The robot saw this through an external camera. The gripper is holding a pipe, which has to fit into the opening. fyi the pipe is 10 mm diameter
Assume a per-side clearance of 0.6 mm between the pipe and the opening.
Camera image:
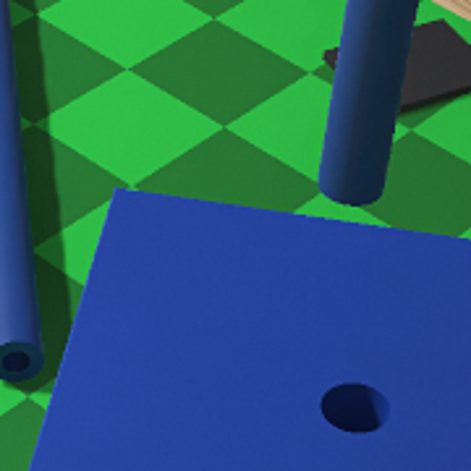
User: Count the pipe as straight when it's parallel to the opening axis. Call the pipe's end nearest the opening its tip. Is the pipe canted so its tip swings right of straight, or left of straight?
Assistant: Left

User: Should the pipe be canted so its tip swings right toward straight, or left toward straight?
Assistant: Right

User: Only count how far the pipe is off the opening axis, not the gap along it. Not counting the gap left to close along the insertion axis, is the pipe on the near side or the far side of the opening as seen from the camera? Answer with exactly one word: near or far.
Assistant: far

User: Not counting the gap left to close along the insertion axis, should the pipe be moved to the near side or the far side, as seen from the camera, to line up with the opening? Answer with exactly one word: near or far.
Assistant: near

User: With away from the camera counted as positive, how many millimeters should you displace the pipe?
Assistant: -2.7 mm

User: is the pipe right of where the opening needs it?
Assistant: no

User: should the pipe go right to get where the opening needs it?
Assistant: yes

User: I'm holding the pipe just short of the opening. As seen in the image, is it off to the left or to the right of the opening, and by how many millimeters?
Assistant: To the left, 5.4 mm
